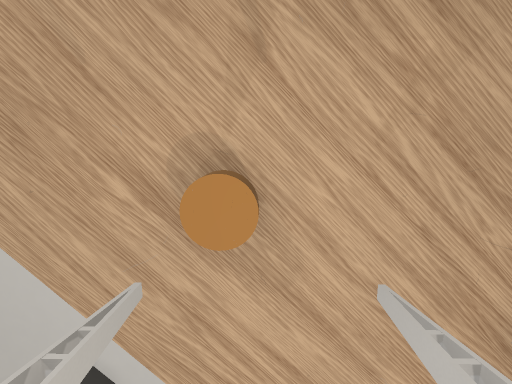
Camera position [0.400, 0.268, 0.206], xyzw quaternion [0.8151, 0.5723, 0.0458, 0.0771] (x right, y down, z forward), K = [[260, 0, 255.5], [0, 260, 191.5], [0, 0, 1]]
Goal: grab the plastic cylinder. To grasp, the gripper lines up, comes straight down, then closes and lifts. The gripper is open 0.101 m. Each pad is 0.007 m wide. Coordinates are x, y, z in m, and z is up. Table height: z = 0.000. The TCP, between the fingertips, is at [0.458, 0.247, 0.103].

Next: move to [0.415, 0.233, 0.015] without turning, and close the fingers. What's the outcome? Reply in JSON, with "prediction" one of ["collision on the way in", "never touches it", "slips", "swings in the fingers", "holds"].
{"prediction": "slips"}

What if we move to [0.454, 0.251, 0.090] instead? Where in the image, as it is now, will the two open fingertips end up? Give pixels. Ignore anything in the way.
[158, 263] and [370, 265]

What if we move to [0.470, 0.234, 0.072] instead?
[154, 283] and [334, 285]

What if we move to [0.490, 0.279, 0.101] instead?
[238, 327] and [463, 329]
